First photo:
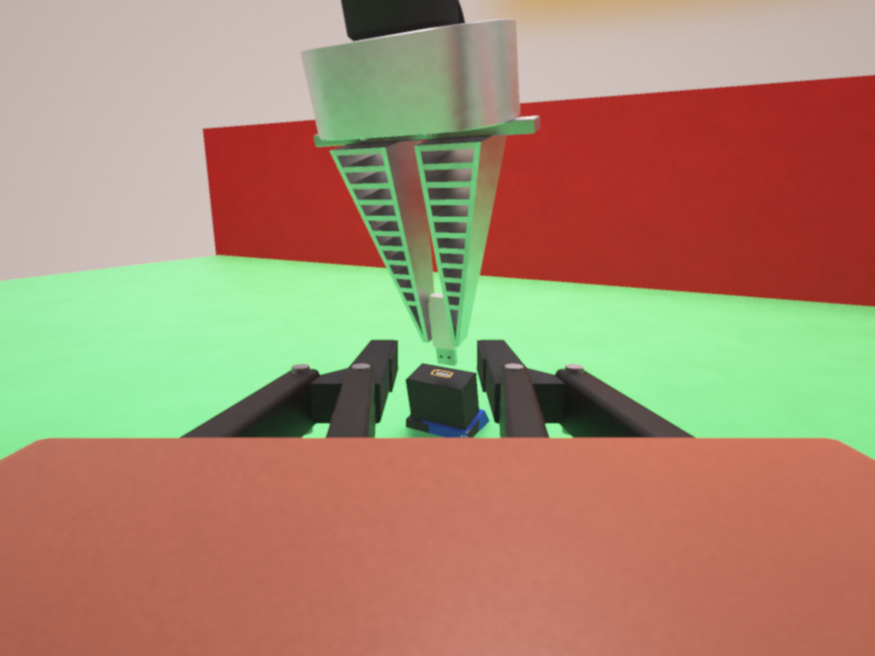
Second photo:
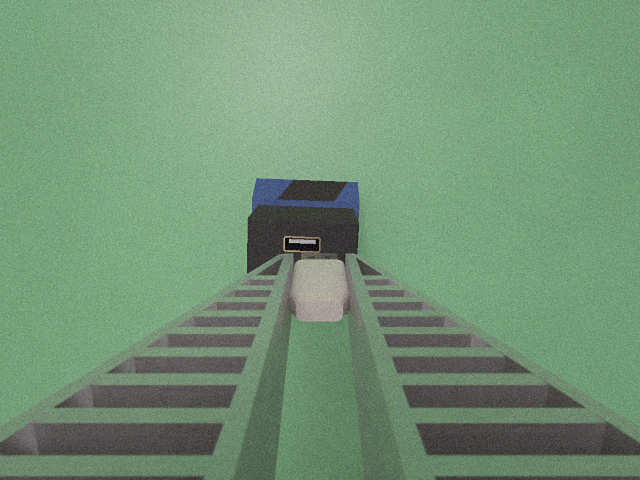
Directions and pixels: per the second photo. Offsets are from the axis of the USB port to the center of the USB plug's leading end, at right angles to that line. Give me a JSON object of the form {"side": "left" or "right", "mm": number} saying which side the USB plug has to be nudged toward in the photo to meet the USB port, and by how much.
{"side": "left", "mm": 6}
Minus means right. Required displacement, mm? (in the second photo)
6 mm
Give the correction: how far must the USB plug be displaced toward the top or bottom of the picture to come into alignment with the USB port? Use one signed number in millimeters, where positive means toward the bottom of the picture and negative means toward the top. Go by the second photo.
-3 mm
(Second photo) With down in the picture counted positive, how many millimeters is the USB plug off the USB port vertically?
3 mm
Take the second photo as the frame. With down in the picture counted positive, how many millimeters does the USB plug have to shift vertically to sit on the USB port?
-3 mm
